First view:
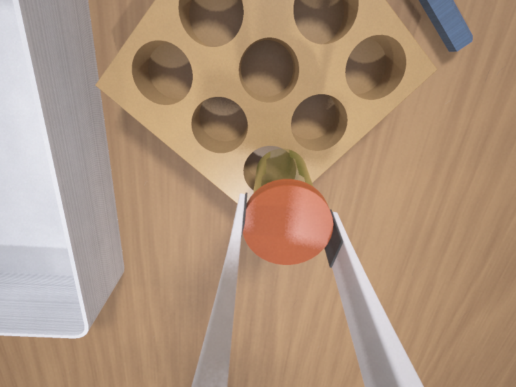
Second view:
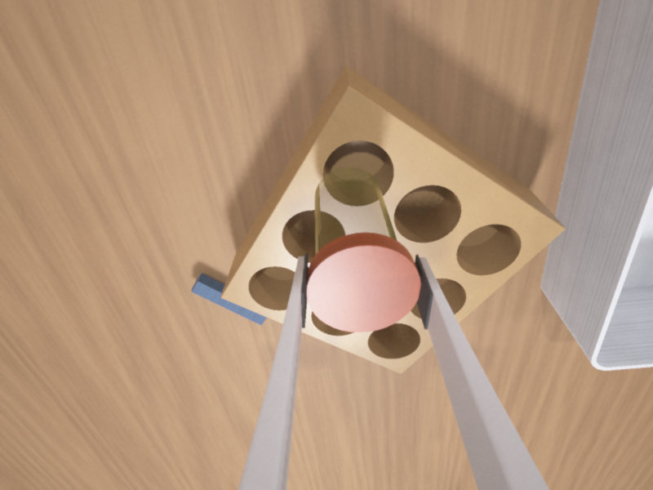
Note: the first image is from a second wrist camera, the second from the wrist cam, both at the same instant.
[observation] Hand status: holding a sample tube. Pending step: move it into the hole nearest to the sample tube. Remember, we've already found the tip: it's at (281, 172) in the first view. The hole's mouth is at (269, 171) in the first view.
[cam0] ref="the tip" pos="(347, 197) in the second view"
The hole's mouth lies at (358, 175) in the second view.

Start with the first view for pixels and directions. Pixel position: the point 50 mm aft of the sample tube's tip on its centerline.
(285, 213)

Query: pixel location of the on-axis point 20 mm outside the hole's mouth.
(271, 184)

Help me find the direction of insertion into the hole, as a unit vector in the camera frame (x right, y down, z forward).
[-0.01, -0.41, 0.91]

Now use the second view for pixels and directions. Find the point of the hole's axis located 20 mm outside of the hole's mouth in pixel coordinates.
(361, 195)

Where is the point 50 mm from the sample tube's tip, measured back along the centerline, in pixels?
(359, 268)

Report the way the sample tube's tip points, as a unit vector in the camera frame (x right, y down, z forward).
[-0.03, -0.57, 0.82]

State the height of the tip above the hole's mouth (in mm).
12.1 mm

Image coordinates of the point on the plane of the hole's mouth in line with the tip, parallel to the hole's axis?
(346, 184)

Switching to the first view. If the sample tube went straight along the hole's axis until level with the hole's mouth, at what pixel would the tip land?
(279, 165)

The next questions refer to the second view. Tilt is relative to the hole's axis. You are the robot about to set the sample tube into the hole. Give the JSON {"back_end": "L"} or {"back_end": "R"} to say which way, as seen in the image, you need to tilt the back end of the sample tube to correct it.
{"back_end": "L"}

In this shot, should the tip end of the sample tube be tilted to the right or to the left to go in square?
It should be tilted to the right.

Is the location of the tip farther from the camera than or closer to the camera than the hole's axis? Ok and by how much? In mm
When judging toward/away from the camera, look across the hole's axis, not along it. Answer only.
Farther, 4.2 mm

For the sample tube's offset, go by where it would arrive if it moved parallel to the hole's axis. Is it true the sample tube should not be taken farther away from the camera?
Yes

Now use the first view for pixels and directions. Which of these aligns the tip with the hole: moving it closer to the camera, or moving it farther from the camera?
Farther

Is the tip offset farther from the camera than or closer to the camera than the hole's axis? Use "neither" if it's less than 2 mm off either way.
Closer
